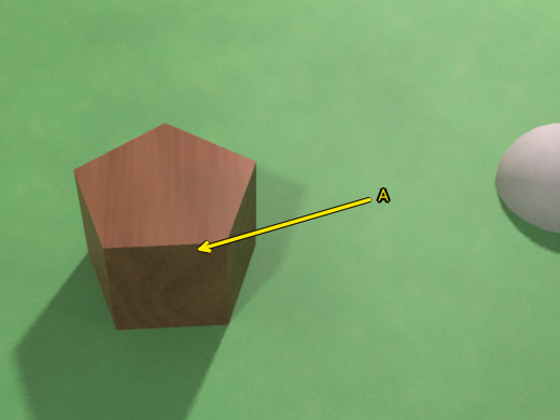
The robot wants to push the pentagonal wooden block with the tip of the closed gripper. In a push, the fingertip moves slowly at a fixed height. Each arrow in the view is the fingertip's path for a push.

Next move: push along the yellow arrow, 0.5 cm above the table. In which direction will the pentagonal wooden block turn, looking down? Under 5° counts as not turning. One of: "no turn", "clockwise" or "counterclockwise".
no turn
